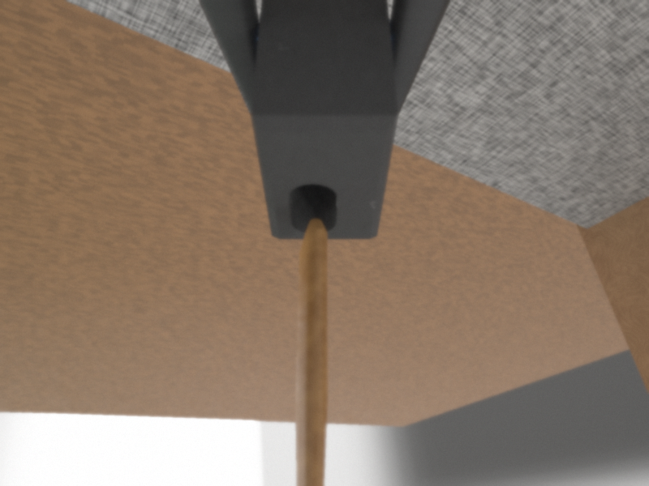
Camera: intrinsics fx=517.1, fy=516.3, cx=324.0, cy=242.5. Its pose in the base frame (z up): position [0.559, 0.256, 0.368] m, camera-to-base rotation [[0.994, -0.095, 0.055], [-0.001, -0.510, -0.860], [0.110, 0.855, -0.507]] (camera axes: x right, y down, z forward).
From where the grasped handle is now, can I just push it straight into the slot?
Not yet. Turn the grasped handle 13 degrees counterclockwise, as seen from its rear end. Then push it straight in.
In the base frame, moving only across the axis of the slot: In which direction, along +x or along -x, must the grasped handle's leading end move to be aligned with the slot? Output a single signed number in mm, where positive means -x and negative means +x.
-0.1
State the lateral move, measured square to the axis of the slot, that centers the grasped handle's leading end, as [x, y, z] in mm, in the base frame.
[0.1, 1.8, 0.0]
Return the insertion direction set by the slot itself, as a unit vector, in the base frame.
[0.11, 0.01, -0.99]
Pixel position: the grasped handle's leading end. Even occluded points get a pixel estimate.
(313, 228)
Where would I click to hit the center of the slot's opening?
(313, 210)
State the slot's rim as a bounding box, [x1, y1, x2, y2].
[288, 184, 337, 233]
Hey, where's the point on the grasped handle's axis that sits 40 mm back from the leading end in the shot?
(310, 415)
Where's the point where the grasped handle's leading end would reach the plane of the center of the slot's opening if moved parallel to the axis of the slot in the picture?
(313, 215)
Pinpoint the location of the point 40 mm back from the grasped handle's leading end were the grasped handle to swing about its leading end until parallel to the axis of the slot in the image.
(310, 414)
